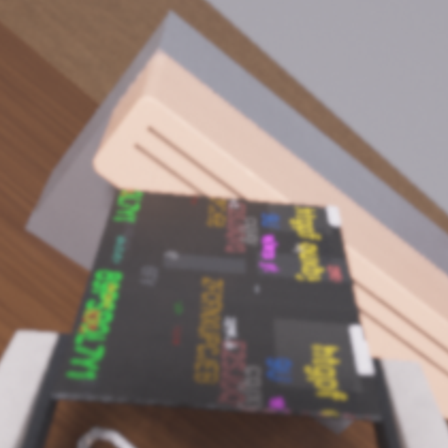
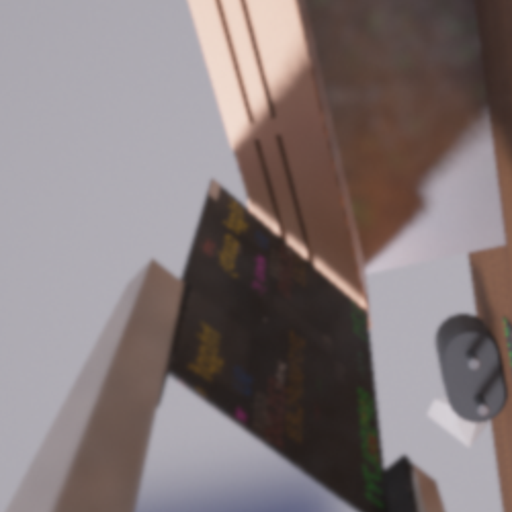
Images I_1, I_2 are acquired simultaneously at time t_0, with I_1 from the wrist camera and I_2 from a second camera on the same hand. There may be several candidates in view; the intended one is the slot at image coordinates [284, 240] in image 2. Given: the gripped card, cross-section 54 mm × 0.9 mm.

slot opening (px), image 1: [238, 194]
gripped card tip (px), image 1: [227, 198]
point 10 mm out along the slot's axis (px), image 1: [237, 211]
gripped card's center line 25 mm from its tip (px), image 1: [225, 243]
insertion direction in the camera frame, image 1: [-0.02, -0.52, 0.85]
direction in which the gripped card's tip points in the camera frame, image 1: [-0.02, -0.52, 0.85]
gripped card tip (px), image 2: [292, 248]
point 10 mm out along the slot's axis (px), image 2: [283, 256]
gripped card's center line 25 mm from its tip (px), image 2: [290, 292]
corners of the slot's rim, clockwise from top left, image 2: [254, 143], [260, 142], [310, 326], [305, 327]
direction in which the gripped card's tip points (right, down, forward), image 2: [-0.02, -0.52, 0.85]
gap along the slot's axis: 2 mm
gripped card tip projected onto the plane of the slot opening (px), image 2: [292, 245]
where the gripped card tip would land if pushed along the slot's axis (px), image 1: [227, 195]
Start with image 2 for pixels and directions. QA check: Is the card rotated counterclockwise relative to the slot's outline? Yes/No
Yes
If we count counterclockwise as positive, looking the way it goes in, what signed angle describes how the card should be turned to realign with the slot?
-33.4°
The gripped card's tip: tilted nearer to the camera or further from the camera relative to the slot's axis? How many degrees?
0.0°
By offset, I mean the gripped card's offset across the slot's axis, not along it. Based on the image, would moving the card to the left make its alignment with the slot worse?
No
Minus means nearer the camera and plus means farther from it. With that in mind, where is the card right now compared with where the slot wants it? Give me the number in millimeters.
+1 mm
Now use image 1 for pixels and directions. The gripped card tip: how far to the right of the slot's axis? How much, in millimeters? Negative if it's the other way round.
-3
